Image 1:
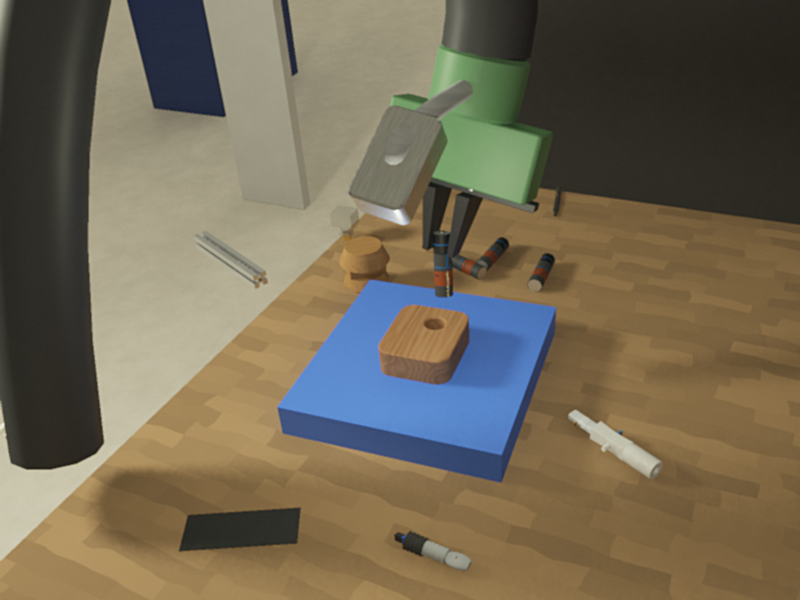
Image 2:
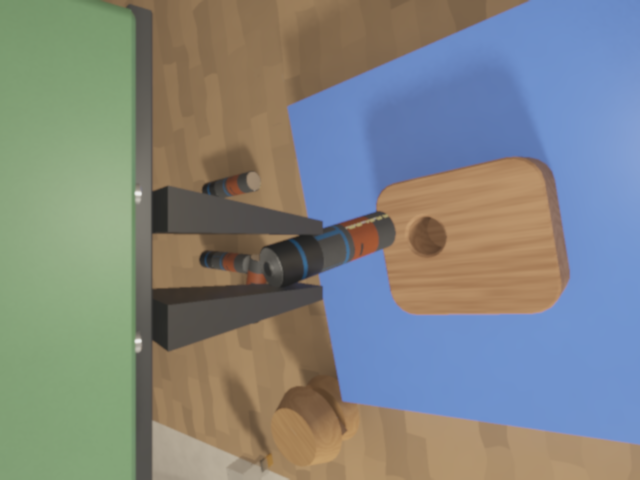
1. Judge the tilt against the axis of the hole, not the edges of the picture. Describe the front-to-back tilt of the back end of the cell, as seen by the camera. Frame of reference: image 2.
Leaning away from the camera
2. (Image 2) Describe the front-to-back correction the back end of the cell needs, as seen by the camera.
Leaning toward the camera
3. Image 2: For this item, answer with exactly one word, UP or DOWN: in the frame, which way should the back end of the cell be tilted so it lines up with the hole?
UP
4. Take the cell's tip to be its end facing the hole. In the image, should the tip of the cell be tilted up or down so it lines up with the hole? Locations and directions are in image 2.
down
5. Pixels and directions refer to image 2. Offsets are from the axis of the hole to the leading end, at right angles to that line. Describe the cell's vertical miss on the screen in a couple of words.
Too far up
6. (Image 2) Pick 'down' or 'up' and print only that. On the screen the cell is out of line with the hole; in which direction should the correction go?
down
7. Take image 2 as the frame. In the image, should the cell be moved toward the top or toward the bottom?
Bottom
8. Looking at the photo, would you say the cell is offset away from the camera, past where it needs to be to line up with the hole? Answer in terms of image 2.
Yes
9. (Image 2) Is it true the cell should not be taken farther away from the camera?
Yes
